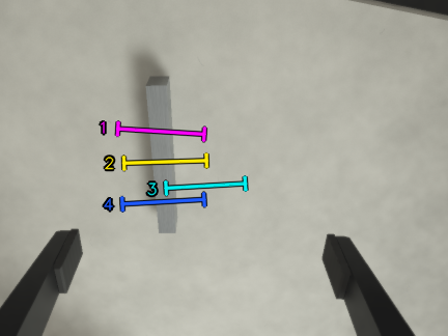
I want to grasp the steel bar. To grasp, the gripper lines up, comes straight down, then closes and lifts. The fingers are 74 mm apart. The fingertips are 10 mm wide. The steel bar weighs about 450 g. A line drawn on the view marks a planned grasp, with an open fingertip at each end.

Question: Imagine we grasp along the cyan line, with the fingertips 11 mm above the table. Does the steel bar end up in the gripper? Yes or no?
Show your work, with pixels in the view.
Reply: Open fingertips: (166, 188) and (245, 183)
Way in: a finger hits the steel bar at (163, 200).
Answer: No
